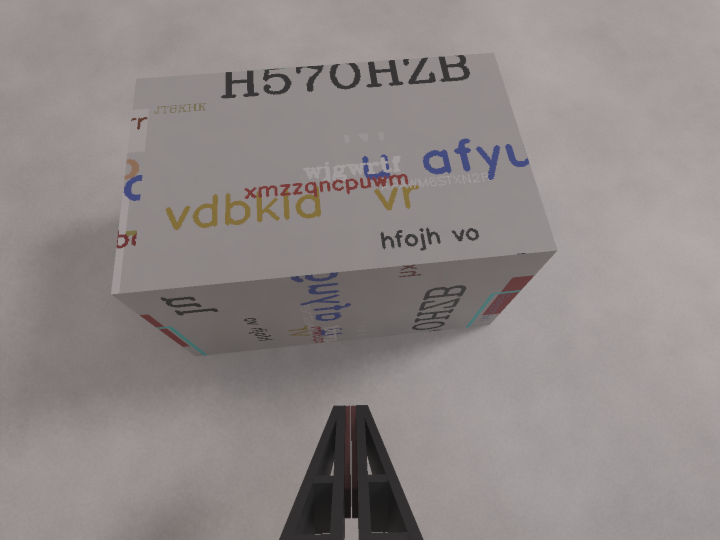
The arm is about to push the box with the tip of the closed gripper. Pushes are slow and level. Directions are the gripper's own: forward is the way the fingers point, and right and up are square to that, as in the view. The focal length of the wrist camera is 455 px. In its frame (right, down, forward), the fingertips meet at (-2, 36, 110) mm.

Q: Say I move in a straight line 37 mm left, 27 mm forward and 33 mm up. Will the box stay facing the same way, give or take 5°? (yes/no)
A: no

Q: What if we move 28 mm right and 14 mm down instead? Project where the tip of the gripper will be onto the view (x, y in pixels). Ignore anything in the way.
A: (463, 463)
